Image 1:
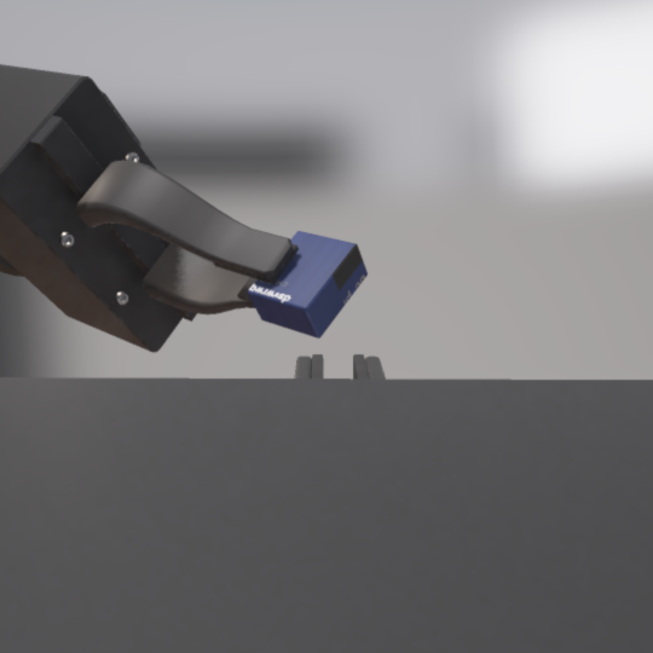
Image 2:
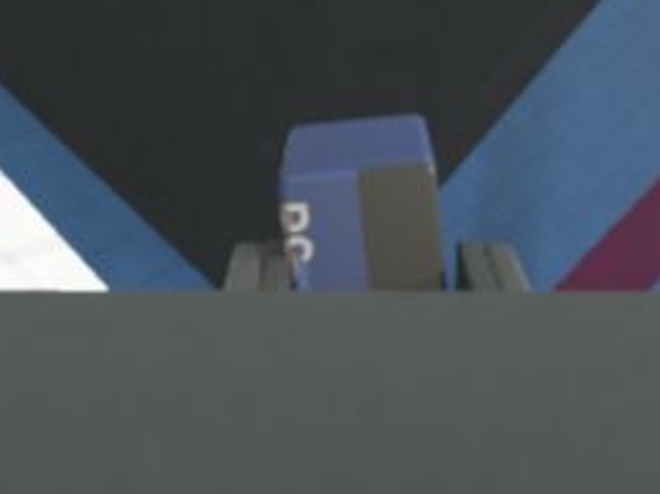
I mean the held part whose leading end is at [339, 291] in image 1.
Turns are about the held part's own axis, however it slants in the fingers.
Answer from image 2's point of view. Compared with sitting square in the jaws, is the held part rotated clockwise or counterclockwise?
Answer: counterclockwise

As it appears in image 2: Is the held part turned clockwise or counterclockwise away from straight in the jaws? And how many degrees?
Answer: 7 degrees counterclockwise

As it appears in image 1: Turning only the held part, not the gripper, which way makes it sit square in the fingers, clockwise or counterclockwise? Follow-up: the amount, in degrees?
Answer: 7 degrees counterclockwise

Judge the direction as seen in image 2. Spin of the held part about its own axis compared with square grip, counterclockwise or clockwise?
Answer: counterclockwise
